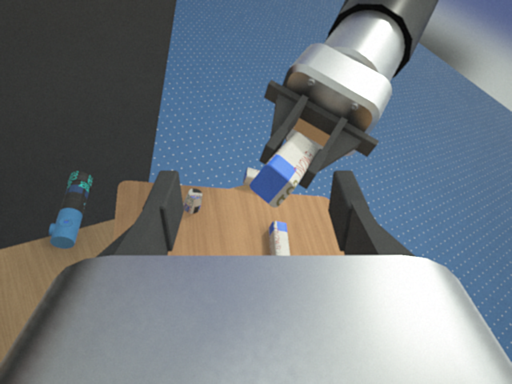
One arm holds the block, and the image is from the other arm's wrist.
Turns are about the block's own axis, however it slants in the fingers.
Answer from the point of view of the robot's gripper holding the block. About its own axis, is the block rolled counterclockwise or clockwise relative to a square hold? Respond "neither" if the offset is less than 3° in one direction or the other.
counterclockwise
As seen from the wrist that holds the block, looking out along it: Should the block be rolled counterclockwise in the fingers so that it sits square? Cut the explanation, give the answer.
no
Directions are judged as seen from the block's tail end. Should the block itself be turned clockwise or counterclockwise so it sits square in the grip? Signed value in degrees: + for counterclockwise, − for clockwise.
-10
